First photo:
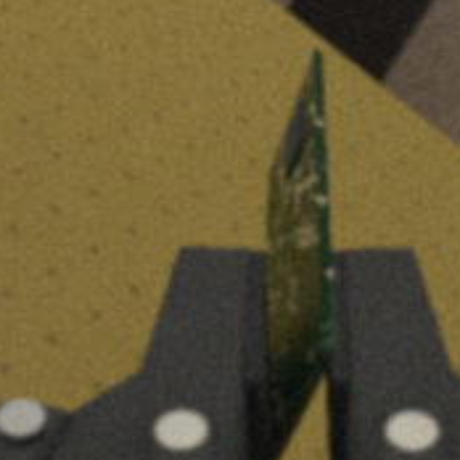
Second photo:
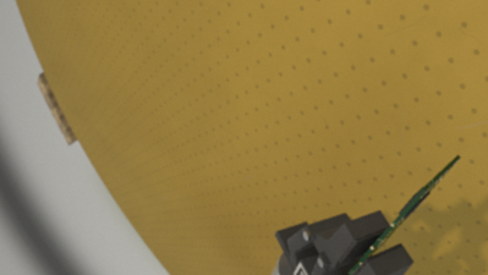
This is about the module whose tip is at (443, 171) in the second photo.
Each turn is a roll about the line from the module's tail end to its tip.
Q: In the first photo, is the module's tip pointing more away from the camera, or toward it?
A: Away
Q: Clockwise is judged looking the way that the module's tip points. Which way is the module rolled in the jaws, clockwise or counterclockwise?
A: Clockwise
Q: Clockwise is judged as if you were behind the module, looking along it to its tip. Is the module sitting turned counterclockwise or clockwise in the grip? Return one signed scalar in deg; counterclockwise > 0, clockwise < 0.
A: -17
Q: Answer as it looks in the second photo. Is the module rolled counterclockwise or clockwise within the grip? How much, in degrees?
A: Counterclockwise, 17°
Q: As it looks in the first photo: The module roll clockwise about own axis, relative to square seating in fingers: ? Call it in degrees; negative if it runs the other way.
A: 17
